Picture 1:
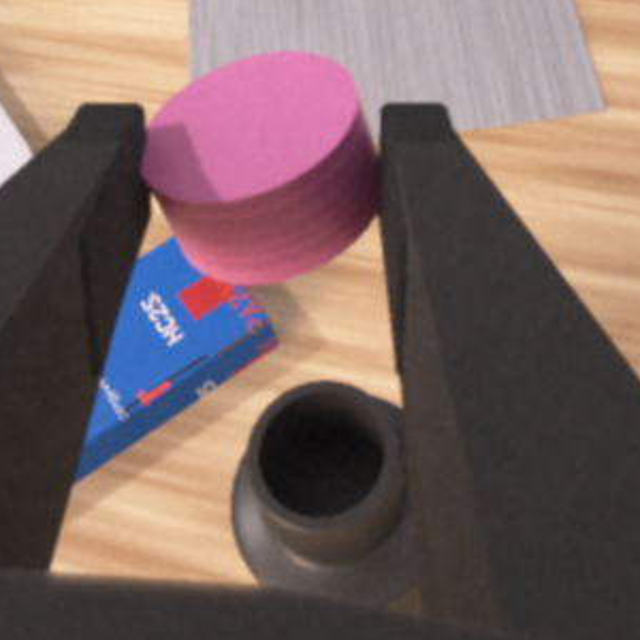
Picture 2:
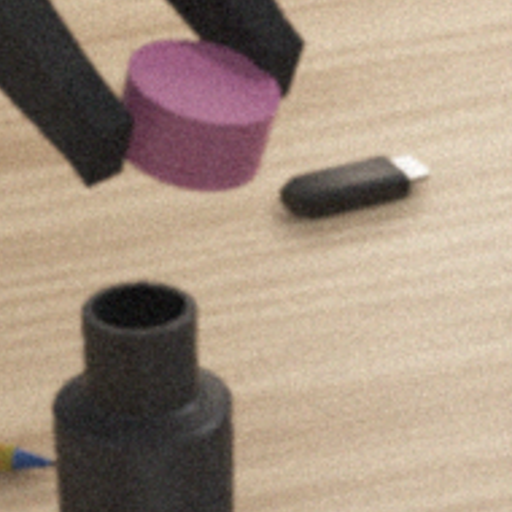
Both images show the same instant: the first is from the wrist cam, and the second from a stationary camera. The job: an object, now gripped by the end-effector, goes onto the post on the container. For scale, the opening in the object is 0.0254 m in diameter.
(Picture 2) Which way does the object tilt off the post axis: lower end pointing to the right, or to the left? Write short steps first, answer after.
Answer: Lower end at (185, 149)
10 mm back along its center line: (199, 101)
If it were straight, that would be at (184, 97)
The difference has a component of 14.0 px to the right
At about 5.53 px/mm, that's 14.0 / 5.53 = 2.5 mm
Its tail end leans asin(2.5 / 10) = 14° that way, so its lower end points to the left
Final answer: Left

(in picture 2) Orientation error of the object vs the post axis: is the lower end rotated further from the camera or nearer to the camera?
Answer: Further

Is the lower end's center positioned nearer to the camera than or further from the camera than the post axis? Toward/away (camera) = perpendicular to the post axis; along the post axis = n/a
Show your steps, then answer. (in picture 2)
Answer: Picture 2: lower end at (185, 149), post at (138, 306)
Picture 1: lower end at (281, 204), post at (321, 452)
Let g be the gap along the axis, d the offset away from picture 2's camera, and s the offset to the right in picture 2
s ≈ 9.9 mm
In picture 2 it looks 28.2 mm out along the axis: 0.89 g + 0.46 d - 0.01 s = 28.2
In picture 1 it looks 7.4 mm across the axis (right is positive): -0.81 d - 0.58 s = 7.4
Solving: g = 40.2 mm, d = -16.2 mm
Final answer: Nearer

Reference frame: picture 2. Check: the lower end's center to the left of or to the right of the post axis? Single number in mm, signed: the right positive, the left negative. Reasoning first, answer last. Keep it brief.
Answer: Lower end at (185, 149), post at (138, 306)
Gap along the axis ≈ 40.5 mm
Pushed straight on, it lands at (190, 344)
Its miss has a component of 50.0 px to the right
Scale that way ≈ 5.04 px/mm
Offset = 50.0 / 5.04 = 9.9 mm
Final answer: 9.9
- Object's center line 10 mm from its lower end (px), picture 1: (257, 147)
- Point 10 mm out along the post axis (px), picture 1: (311, 428)
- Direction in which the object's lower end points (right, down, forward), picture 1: [0.28, 0.74, 0.61]
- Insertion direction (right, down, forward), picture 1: [0.14, 0.58, 0.80]
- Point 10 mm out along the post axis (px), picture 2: (137, 261)
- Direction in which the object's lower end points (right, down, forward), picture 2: [-0.20, 0.70, 0.69]
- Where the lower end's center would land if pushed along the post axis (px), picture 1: (323, 337)

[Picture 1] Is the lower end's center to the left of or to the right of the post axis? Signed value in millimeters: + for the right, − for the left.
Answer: 6.4
